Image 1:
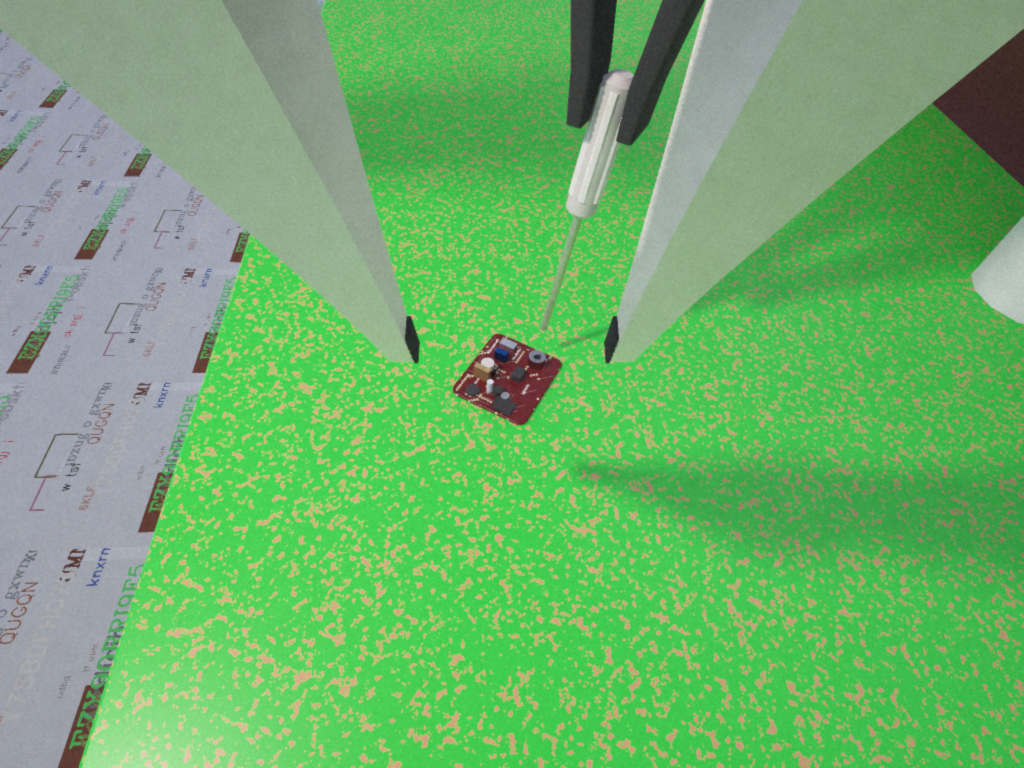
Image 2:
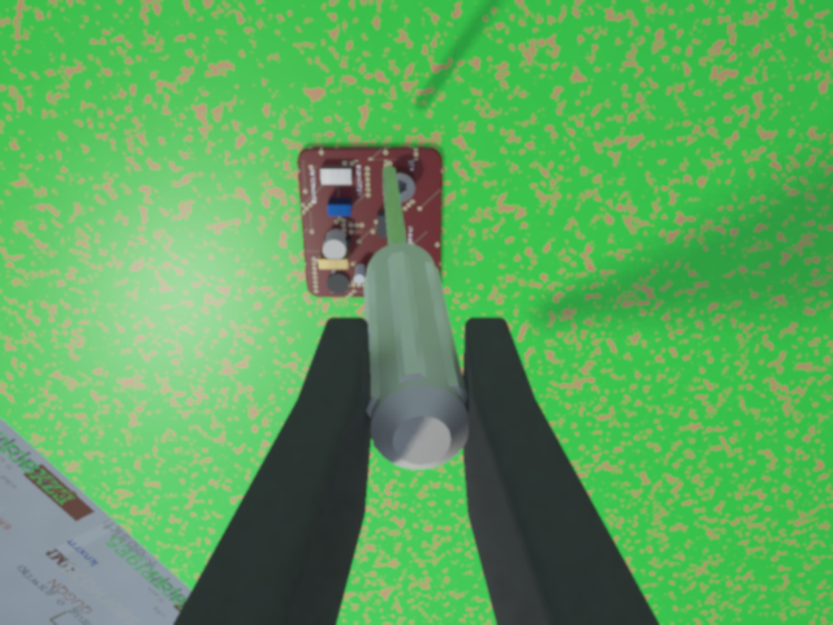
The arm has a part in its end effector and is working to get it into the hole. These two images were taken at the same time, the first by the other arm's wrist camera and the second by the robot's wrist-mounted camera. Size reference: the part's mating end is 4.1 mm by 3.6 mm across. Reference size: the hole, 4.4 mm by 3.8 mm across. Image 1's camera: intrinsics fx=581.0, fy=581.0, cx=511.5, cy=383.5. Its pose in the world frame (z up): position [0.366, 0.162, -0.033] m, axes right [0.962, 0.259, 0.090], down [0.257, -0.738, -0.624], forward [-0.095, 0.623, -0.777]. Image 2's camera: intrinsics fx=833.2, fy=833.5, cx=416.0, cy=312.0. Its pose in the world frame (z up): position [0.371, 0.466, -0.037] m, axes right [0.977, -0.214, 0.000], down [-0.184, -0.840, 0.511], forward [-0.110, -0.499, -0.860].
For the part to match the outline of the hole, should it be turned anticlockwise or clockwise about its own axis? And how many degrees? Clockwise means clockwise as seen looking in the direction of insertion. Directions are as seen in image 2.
0°
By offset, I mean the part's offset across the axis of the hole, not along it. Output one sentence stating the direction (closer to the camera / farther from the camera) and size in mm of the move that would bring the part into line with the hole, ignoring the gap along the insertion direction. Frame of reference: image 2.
Move it 9 mm farther from the camera.
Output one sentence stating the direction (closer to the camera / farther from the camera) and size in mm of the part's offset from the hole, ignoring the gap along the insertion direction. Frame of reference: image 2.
The part is 9 mm closer to the camera.
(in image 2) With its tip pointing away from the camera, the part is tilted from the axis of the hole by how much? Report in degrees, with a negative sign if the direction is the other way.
6
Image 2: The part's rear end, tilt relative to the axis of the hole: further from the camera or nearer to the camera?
nearer
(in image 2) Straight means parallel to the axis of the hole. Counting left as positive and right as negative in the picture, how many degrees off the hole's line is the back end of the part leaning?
-3°
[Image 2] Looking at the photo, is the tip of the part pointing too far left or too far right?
It's pointing too far left.
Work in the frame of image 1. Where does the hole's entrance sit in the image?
(537, 356)
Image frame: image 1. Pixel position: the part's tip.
(543, 329)
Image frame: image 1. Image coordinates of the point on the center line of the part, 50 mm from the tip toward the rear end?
(566, 253)
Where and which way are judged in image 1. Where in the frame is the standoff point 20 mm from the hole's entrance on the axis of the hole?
(542, 331)
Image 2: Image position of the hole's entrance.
(399, 188)
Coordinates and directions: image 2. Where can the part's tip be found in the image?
(388, 171)
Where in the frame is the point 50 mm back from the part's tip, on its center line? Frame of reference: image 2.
(396, 233)
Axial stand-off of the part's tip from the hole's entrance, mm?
12 mm
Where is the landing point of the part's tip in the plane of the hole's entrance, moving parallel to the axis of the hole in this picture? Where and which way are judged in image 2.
(389, 157)
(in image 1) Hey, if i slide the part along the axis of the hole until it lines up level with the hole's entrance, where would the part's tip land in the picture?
(540, 343)
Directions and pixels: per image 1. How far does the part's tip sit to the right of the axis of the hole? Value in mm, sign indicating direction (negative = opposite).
0
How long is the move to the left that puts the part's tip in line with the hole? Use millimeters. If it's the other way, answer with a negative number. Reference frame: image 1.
0
